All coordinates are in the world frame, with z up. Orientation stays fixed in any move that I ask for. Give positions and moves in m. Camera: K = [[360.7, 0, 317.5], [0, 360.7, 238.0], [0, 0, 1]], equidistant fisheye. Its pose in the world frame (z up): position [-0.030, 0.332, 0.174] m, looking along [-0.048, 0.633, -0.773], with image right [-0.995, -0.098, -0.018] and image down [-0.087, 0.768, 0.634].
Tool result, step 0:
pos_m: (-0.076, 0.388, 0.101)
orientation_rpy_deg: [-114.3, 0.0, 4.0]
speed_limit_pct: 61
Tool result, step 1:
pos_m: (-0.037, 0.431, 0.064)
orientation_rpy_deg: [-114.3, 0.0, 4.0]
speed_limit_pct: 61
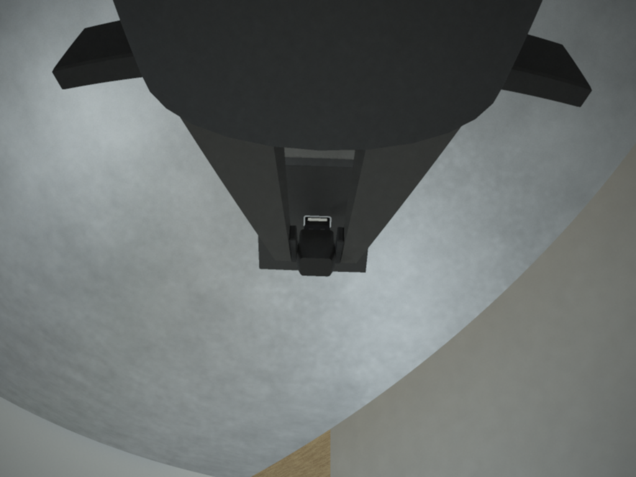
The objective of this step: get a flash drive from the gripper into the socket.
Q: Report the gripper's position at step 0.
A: (-0.076, 0.388, 0.101)

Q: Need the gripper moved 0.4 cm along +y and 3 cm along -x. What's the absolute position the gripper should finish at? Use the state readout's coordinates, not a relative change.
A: (-0.067, 0.435, 0.064)
